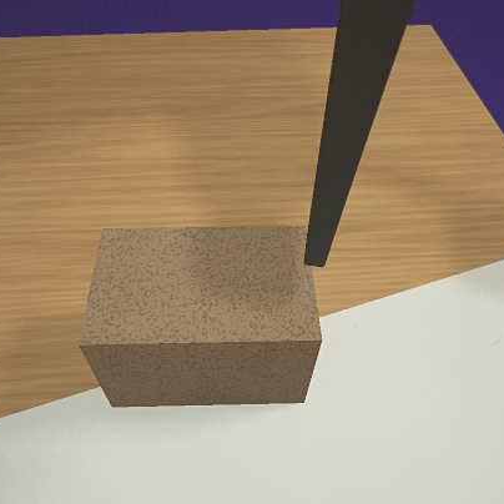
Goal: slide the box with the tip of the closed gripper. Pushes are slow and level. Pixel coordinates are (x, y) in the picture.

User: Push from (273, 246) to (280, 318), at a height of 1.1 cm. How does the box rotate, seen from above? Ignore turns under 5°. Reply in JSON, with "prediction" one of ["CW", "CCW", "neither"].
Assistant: {"prediction": "CW"}
